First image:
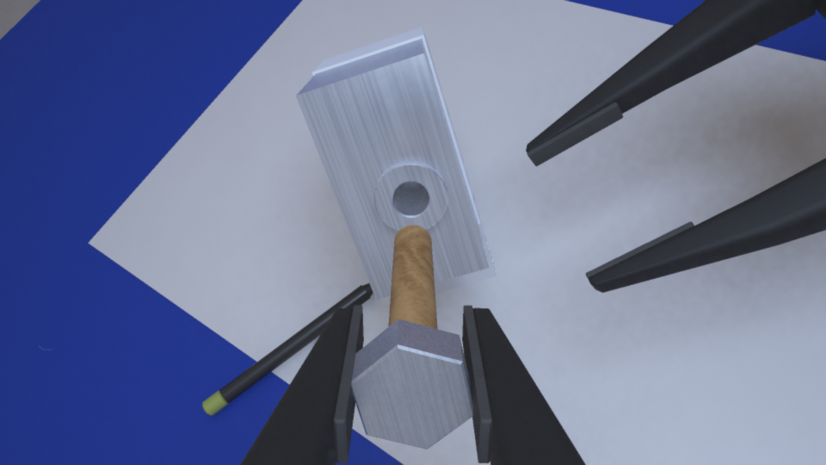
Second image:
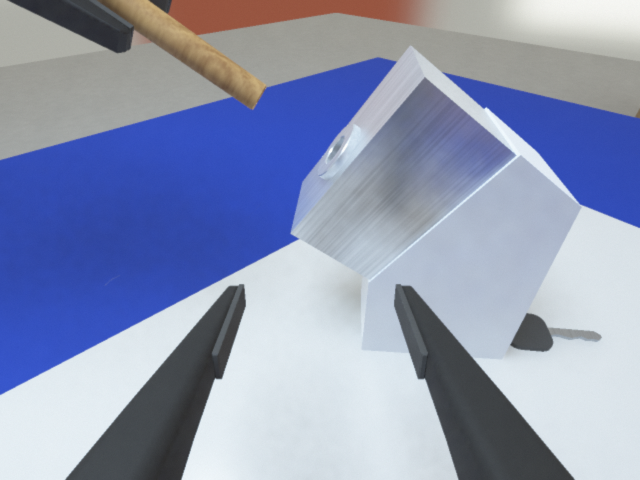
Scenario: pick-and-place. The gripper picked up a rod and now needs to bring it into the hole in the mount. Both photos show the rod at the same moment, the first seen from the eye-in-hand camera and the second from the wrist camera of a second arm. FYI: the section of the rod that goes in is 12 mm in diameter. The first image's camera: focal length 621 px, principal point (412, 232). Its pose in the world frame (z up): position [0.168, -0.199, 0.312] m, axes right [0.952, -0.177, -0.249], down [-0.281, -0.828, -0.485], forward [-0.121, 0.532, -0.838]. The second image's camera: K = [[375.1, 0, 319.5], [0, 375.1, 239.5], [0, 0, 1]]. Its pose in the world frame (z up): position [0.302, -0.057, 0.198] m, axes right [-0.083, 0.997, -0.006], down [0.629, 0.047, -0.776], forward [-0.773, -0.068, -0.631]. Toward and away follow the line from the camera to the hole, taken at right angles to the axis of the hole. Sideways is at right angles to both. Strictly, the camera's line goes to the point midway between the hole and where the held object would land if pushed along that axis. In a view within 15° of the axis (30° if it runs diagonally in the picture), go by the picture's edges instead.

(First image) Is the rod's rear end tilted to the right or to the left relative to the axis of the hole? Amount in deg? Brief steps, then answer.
Leading end at (412, 241)
50 mm back along its center line: (412, 324)
If it were straight, that would be at (412, 324)
The difference has a component of 0.0 px to the left
At about 4.07 px/mm, that's 0.0 / 4.07 = 0.0 mm
Its rear end leans asin(0.0 / 50) = 0° that way
Answer: 0 deg
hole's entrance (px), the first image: (411, 199)
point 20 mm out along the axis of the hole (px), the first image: (410, 219)
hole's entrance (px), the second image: (334, 149)
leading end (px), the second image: (260, 98)
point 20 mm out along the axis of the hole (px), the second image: (298, 123)
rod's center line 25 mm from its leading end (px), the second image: (206, 60)
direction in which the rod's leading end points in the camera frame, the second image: [0.82, 0.49, 0.31]
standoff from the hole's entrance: 39.2 mm
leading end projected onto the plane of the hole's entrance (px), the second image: (334, 150)
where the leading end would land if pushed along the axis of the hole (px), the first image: (412, 199)

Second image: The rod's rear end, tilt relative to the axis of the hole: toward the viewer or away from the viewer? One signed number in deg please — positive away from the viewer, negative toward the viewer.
0

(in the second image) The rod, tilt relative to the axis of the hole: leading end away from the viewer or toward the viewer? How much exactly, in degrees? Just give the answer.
0 deg
